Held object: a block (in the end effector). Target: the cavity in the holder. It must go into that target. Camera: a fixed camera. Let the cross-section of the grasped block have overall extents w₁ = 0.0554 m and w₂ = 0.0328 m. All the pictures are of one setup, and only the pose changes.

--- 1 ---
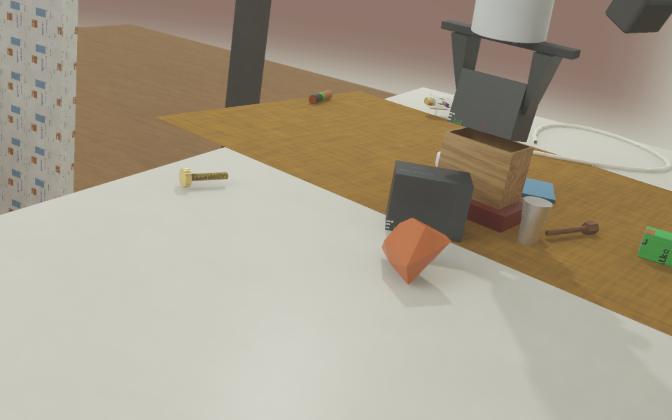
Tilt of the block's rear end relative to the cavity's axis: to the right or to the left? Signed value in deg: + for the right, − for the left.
4

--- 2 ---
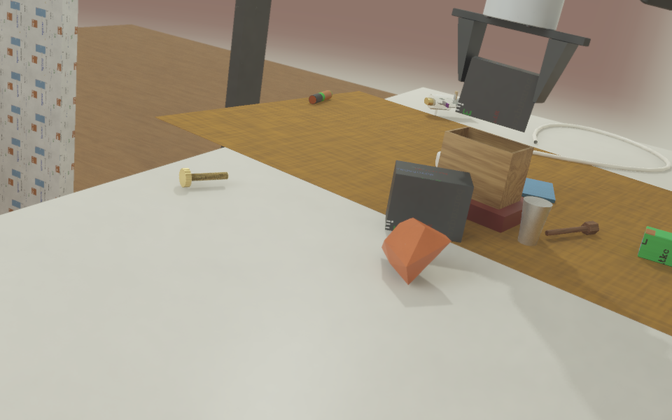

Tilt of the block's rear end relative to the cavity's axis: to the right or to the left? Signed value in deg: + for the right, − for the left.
5

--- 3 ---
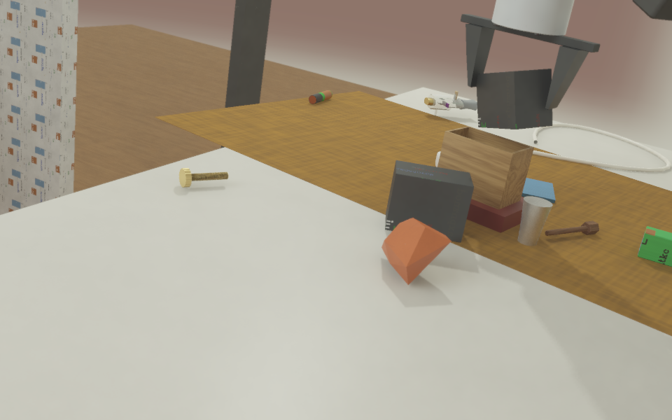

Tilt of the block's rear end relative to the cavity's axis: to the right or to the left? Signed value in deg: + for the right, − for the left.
-15

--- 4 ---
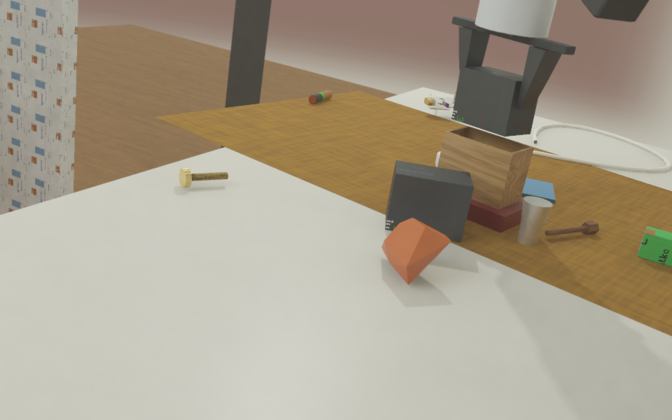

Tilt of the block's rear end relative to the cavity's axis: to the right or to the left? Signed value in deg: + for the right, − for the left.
-2

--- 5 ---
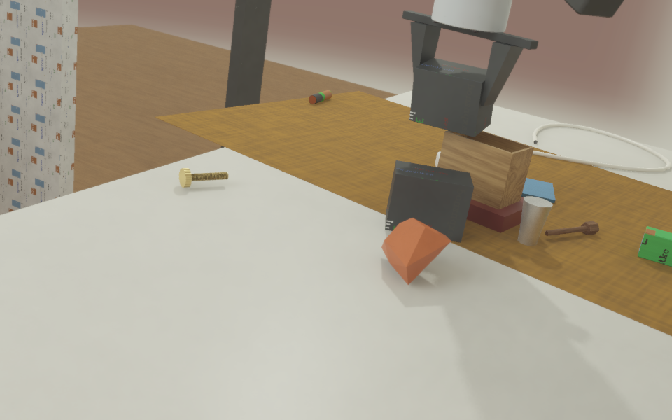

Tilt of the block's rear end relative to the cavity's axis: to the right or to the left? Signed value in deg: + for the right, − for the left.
-4

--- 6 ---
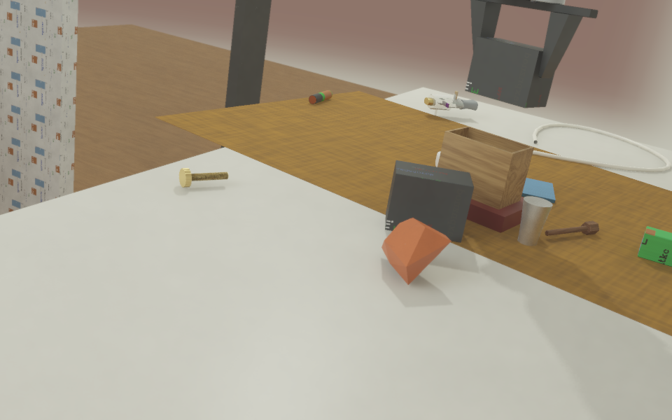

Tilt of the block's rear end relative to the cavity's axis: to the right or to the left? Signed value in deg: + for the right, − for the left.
0
